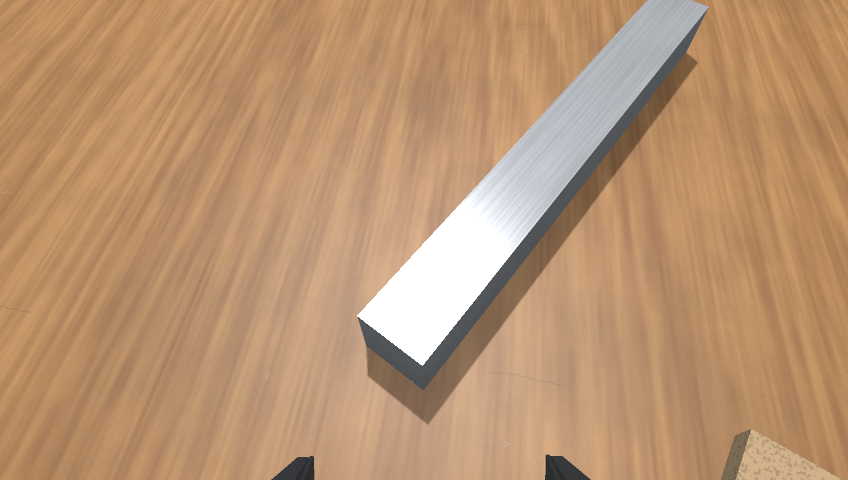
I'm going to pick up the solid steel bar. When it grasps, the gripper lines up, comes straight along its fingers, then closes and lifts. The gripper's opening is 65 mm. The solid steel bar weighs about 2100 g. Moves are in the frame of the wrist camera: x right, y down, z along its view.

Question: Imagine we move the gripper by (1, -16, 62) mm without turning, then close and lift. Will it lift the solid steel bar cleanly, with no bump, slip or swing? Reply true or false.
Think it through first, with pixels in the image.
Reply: Open fingertips: (350, 362) and (510, 361)
Their height above the table: 10 mm
Way in: clear.
The fingers overlap it by 18 mm from their tips.
They meet a corner or a slope.
That's too steep for friction to hold.
Answer: false
